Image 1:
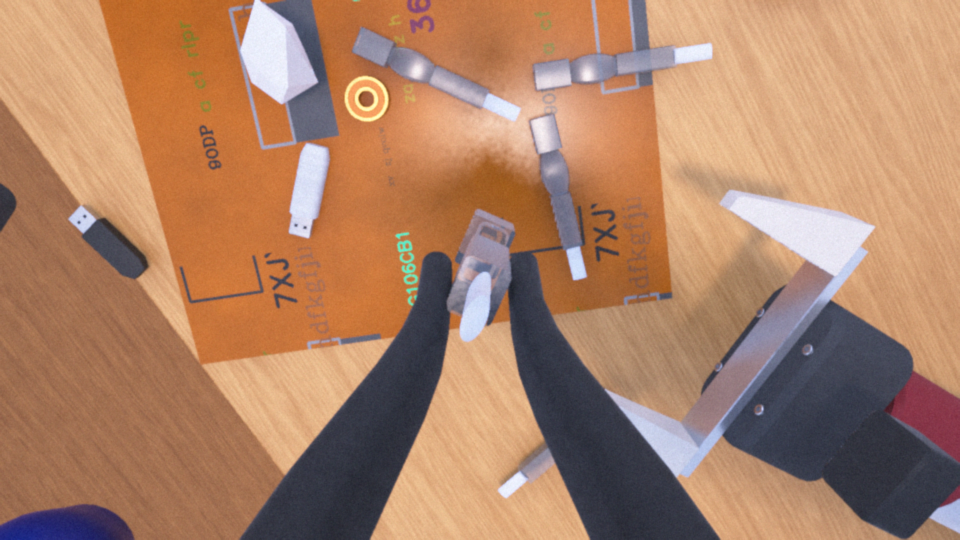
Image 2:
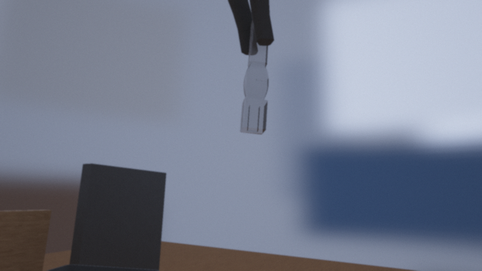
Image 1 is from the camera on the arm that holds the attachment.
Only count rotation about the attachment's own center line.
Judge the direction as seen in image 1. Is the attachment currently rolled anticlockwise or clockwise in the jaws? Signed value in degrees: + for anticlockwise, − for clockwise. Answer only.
-23.5
